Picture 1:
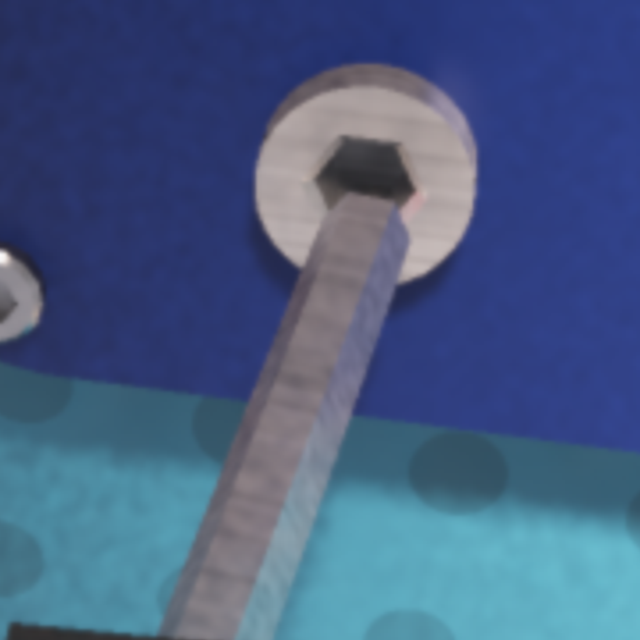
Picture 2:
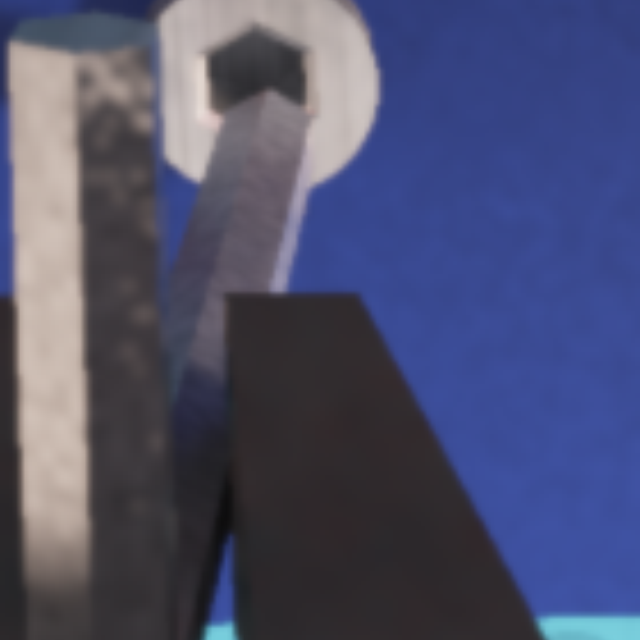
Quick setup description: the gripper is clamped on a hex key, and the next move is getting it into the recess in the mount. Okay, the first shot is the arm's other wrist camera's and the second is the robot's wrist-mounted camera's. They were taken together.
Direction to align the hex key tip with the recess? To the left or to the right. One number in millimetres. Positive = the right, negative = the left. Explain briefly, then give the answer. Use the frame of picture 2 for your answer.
Tip at (269, 135), recess at (256, 86)
Gap along the axis ≈ 4.9 mm
Pushed straight in, it lands at (263, 95)
Its miss has a component of 5.5 px to the right
Scale that way ≈ 20.41 px/mm
Offset = 5.5 / 20.41 = 0.3 mm
Answer: -0.3

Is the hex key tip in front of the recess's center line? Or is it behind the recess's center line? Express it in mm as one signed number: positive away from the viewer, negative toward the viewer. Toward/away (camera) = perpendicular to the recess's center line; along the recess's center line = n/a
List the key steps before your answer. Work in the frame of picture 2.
Picture 2: tip at (269, 135), recess at (256, 86)
Picture 1: tip at (367, 227), recess at (364, 189)
Let g be the gap along the axis, d the offset away from picture 2's camera, and s the offset to the right in picture 2
s ≈ 0.3 mm
In picture 2 it looks 2.4 mm out along the axis: 0.39 g + 0.92 d = 2.4
In picture 1 it looks 1.9 mm out along the axis: 0.44 g - 0.1 d - 0.89 s = 1.9
Solving: g = 5.0 mm, d = 0.5 mm
Answer: 0.5

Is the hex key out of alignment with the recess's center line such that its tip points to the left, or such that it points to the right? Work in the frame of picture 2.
right

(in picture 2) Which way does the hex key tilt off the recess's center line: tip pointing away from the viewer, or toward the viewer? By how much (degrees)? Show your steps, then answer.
If it were straight, the hex key would be seen about 24° from end-on
It's seen about 17° from end-on
Its back end leans 24 - 17 = 7° toward the viewer, so its tip points away from the viewer
Answer: away, 7°

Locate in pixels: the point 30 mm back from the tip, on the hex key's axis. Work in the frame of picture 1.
(226, 605)

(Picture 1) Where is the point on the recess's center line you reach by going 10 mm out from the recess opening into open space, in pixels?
(349, 277)

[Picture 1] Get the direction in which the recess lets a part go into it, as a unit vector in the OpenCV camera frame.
[0.14, -0.59, 0.80]

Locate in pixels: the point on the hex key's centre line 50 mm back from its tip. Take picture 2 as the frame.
(144, 581)

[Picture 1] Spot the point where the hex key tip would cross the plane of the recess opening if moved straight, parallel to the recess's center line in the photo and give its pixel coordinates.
(374, 185)

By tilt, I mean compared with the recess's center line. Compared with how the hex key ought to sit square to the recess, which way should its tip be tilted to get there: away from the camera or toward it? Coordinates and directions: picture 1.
Away from the camera

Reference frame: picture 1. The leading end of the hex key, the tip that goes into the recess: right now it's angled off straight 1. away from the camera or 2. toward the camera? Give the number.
2
